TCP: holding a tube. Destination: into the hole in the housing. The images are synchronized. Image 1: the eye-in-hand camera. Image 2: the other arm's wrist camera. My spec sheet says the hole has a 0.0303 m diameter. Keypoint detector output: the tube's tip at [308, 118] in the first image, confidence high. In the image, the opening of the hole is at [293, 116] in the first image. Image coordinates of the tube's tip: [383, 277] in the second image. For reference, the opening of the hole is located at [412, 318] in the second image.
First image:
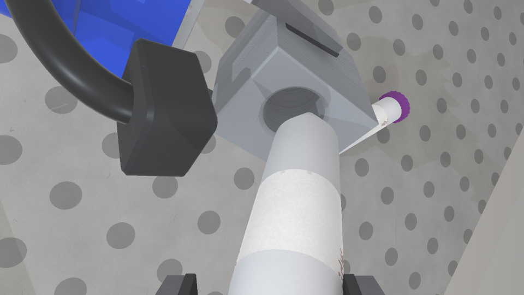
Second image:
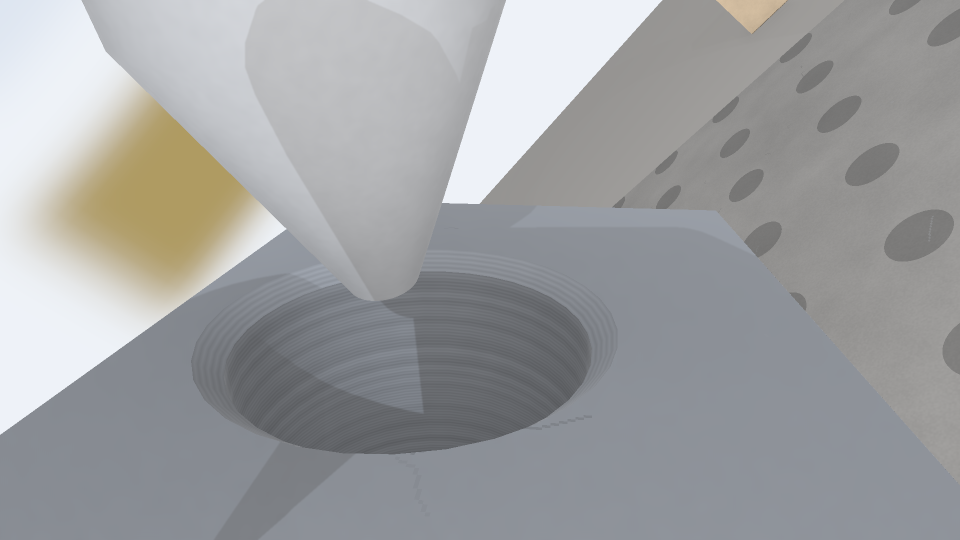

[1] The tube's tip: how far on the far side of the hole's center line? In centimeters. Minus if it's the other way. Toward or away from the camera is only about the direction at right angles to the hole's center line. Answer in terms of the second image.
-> +0.7
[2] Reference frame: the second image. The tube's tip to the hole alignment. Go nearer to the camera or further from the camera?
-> Nearer
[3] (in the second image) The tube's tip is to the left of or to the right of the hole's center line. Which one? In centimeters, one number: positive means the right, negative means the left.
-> -0.2
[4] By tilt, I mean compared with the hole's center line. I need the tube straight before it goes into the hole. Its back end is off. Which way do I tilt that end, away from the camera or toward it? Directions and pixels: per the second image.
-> Away from the camera.
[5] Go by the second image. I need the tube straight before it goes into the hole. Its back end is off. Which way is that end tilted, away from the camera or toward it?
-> Toward the camera.
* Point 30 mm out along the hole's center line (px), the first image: [298, 161]
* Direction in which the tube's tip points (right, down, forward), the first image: [0.18, -0.53, 0.83]
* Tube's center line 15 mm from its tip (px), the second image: [347, 128]
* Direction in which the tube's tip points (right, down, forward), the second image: [0.09, 0.79, 0.60]
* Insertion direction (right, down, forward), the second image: [0.01, 0.93, 0.38]
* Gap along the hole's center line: 0.1 cm
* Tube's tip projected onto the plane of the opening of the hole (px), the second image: [384, 288]
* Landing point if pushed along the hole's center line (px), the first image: [308, 117]
